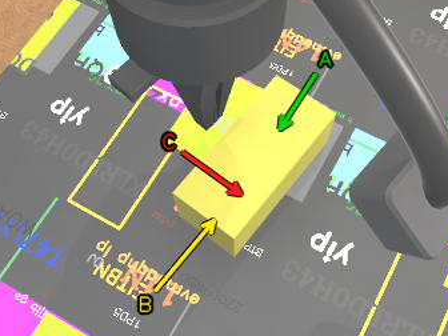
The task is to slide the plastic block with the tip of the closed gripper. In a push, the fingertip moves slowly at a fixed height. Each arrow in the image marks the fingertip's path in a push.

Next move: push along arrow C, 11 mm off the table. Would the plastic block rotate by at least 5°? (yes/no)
yes
